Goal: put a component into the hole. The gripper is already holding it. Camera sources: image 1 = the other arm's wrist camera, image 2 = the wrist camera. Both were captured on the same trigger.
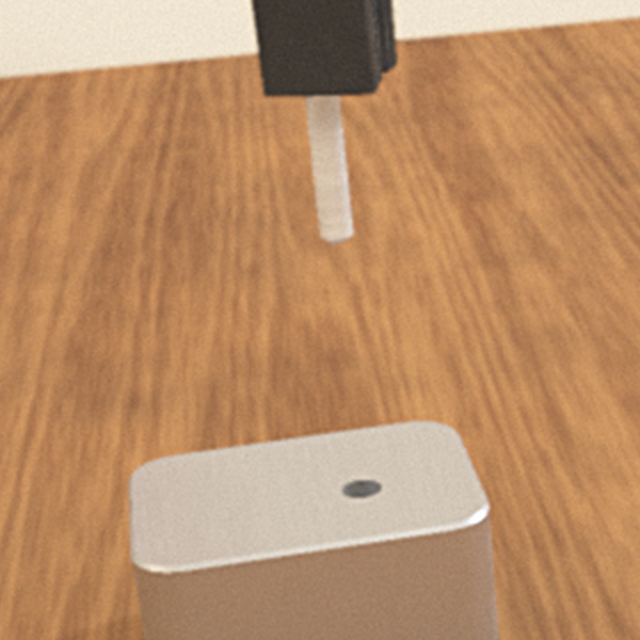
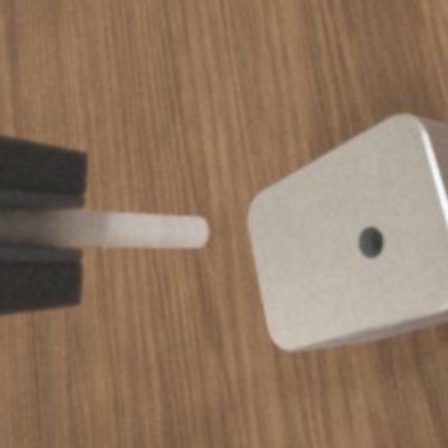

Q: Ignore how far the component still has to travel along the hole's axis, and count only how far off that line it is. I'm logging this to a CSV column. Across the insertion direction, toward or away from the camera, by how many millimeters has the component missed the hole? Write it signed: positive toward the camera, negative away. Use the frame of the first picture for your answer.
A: -0.8
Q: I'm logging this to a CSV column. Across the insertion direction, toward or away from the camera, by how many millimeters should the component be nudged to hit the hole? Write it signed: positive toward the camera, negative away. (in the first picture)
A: 0.8
